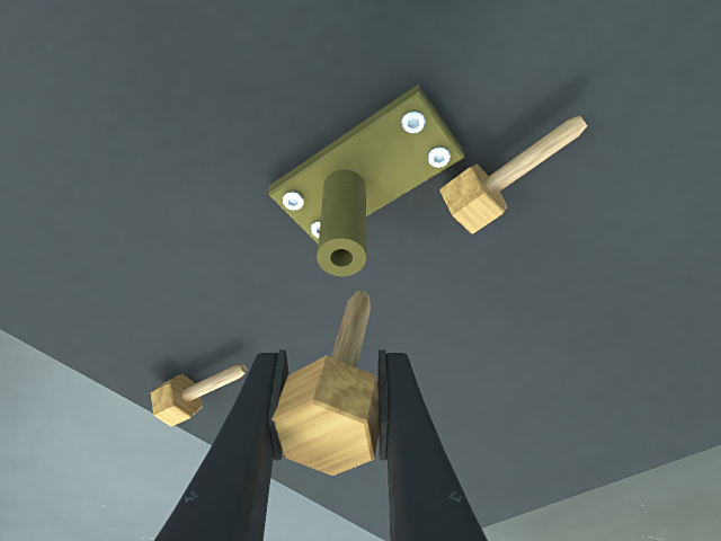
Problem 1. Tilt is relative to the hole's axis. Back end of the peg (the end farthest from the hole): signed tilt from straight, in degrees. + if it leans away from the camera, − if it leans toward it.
-7.4°

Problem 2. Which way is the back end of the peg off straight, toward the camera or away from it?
Toward the camera, by 7.4°.

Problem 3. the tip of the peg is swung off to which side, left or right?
right

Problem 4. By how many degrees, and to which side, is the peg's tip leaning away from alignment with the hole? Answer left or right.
8.9 degrees, right

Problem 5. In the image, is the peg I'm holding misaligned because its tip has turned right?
Yes

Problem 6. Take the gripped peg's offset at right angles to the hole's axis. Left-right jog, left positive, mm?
4.9 mm

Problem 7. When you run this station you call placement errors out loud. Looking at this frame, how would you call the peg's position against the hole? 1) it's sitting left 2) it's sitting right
2

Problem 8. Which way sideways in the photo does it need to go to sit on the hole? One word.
left

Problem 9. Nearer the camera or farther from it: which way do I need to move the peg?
Farther from it.
